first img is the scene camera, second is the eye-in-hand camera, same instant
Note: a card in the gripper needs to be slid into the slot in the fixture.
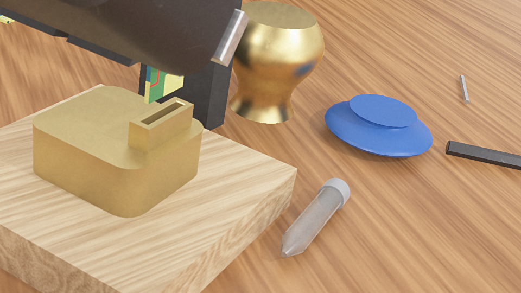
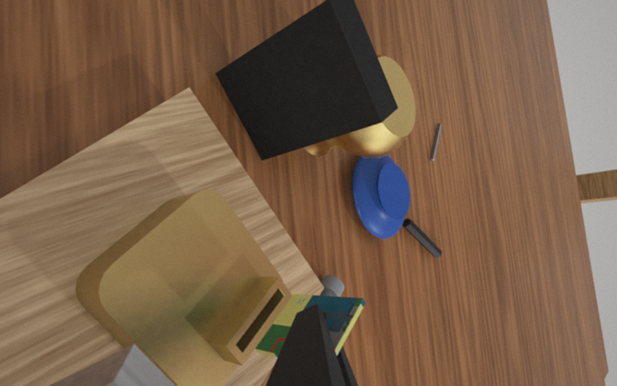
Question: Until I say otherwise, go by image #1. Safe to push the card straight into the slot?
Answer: Yes. It's lined up and straight, so guide it straight in.
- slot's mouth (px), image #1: (162, 112)
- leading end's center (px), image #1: (163, 94)
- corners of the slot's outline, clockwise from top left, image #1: (139, 121), (176, 100), (184, 104), (147, 124)
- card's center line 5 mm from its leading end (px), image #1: (164, 83)
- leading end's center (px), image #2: (276, 321)
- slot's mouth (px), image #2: (262, 318)
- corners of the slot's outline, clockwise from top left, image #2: (278, 288), (284, 295), (243, 352), (236, 344)
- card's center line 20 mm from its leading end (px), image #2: (317, 327)
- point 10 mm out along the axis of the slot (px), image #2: (279, 321)
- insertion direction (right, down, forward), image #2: [-0.70, 0.14, 0.70]
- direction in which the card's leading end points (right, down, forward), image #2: [-0.70, 0.14, 0.70]
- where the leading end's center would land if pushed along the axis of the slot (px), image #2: (261, 319)
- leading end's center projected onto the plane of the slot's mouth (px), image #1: (162, 112)
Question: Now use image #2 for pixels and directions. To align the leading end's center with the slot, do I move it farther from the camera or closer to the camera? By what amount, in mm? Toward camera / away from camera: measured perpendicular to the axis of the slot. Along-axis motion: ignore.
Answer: 0.2 mm farther
